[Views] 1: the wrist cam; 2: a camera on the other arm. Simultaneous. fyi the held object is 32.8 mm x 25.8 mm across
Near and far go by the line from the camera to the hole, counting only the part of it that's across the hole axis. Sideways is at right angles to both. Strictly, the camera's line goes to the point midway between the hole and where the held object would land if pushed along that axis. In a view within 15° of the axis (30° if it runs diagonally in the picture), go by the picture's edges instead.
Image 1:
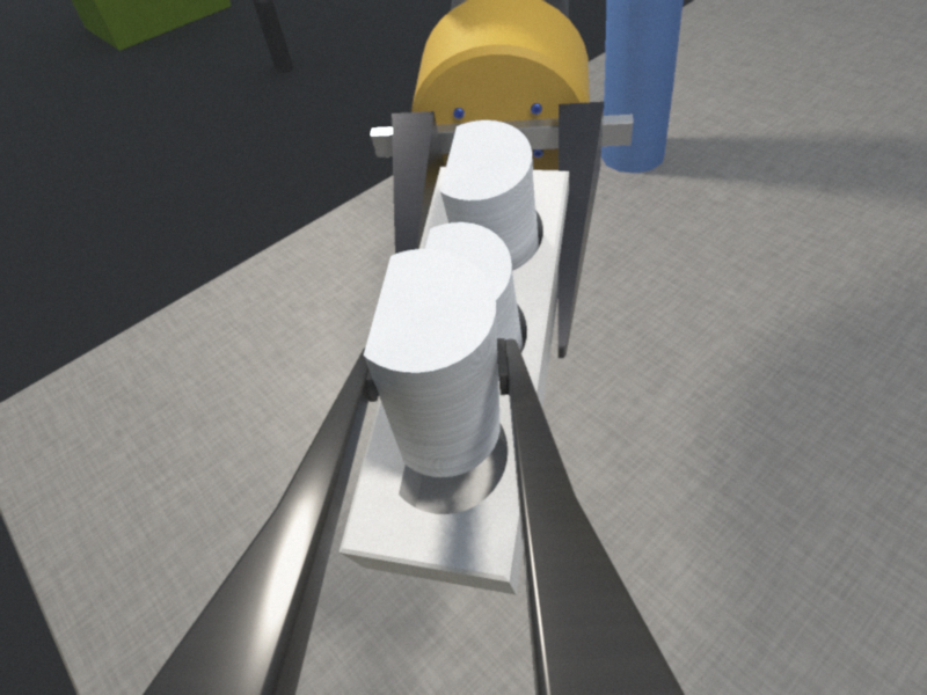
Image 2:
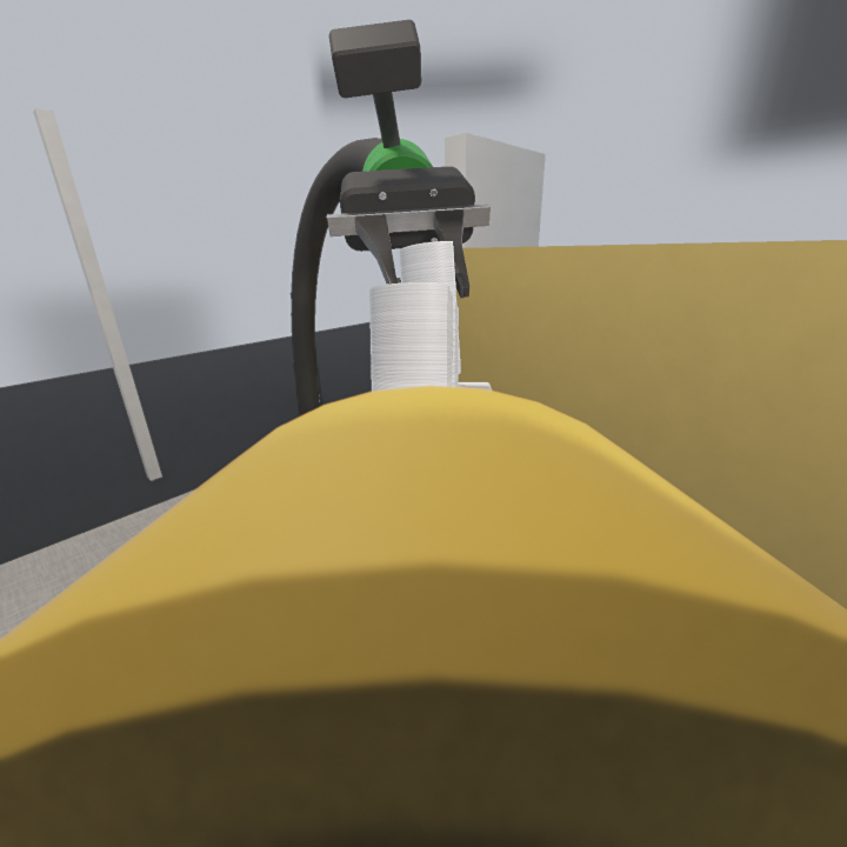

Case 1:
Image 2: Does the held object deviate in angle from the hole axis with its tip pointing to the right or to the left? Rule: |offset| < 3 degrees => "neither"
right

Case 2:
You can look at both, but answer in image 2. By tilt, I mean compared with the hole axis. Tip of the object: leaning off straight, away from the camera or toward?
Away

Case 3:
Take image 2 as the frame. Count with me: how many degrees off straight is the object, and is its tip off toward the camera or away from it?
4 degrees, away from the camera.

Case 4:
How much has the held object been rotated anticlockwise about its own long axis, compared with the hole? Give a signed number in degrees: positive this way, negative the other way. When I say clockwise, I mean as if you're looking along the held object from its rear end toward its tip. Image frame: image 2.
2

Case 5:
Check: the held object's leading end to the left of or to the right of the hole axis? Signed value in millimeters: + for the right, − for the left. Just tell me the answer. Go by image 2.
0

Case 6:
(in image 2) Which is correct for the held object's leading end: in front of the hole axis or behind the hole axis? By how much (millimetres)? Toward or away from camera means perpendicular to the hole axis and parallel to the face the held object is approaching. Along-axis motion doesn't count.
6 mm in front

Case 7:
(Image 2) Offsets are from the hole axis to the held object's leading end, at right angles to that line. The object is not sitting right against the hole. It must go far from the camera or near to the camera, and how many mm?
Far from the camera, by 6 mm.
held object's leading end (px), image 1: (444, 424)
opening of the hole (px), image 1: (446, 452)
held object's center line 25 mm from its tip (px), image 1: (435, 382)
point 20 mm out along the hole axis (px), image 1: (433, 428)
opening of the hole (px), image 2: (442, 386)
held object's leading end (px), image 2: (442, 371)
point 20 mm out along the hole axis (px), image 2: (442, 347)
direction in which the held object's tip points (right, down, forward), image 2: [0.08, 0.97, 0.23]
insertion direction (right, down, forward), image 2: [0.00, 0.99, 0.16]
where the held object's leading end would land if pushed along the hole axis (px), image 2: (442, 387)
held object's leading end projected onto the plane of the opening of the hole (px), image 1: (448, 433)

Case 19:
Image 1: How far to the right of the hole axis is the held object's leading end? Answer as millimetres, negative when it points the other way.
3

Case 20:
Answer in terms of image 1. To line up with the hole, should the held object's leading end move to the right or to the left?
left
